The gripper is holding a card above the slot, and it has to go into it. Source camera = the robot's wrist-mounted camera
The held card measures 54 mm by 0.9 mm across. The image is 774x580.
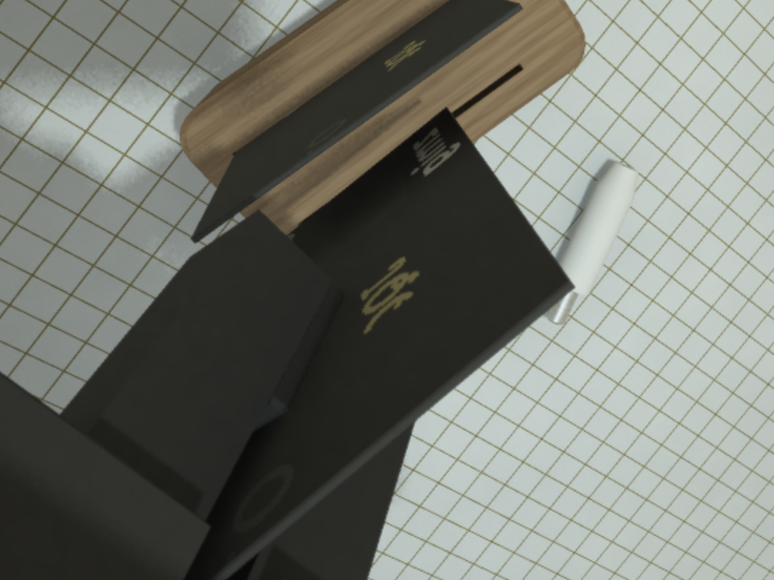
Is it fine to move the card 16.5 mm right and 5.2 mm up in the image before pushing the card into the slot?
Not yet. Turn the card 3° clockwise, as seen from its tail end. Then make that move, and slide it straight in.
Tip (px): (326, 206)
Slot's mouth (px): (412, 145)
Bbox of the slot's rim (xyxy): [300, 65, 520, 227]
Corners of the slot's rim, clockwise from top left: (300, 221), (516, 65), (520, 71), (305, 227)

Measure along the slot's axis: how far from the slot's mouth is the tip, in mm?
Hard to tell from nearly end-on: about 17 to 35 mm. A side view would help.
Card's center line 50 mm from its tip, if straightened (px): (321, 321)
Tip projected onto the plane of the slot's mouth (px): (328, 177)
